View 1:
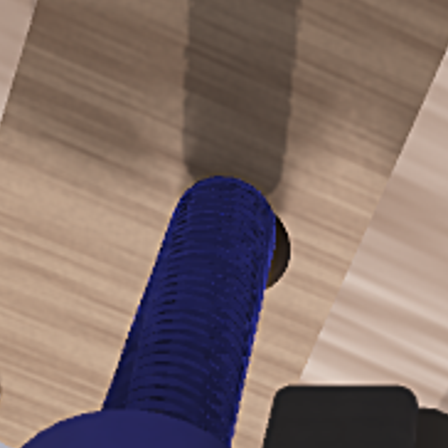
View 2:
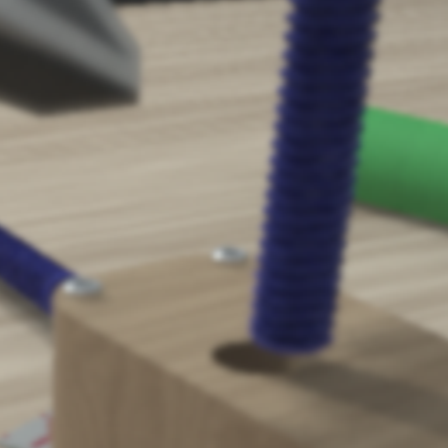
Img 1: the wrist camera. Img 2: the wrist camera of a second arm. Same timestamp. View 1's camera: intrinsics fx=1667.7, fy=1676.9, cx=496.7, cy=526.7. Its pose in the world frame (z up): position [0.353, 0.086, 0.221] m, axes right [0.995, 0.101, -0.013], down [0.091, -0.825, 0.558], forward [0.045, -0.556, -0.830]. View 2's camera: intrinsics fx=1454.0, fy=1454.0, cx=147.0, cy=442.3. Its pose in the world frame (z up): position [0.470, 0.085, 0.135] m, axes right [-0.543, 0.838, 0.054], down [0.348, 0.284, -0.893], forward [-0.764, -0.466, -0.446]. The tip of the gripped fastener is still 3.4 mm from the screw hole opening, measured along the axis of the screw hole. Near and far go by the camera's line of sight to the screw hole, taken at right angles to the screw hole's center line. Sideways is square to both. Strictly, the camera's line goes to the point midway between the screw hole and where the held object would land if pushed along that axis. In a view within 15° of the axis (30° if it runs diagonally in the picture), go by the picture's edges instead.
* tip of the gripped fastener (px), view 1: [225, 223]
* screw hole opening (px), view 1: [237, 246]
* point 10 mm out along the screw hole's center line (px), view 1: [221, 291]
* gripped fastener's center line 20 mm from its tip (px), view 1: [200, 310]
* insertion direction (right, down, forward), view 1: [0.01, -0.56, 0.83]
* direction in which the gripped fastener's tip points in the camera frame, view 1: [-0.03, -0.52, 0.85]
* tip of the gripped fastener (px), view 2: [290, 337]
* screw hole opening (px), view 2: [255, 357]
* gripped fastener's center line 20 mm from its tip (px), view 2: [312, 167]
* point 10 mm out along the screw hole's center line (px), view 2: [263, 275]
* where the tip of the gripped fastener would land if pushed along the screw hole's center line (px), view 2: [287, 364]
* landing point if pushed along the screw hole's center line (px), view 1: [230, 209]
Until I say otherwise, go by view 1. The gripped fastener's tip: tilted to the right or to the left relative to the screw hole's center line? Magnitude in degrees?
left, 1 degree
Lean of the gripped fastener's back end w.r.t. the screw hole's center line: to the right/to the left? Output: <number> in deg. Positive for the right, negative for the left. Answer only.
1
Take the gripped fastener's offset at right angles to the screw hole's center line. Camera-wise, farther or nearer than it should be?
Nearer
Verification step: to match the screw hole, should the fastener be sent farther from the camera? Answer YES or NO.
YES
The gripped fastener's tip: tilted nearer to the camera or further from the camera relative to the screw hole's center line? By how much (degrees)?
further, 3 degrees
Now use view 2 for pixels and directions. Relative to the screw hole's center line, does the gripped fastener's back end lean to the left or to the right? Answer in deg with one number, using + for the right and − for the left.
1
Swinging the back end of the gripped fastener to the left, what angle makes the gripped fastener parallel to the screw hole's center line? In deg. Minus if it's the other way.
1
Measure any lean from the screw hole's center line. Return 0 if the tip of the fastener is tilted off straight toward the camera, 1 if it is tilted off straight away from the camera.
1
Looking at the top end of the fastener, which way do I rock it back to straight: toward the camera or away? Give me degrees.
Away from the camera, 3°
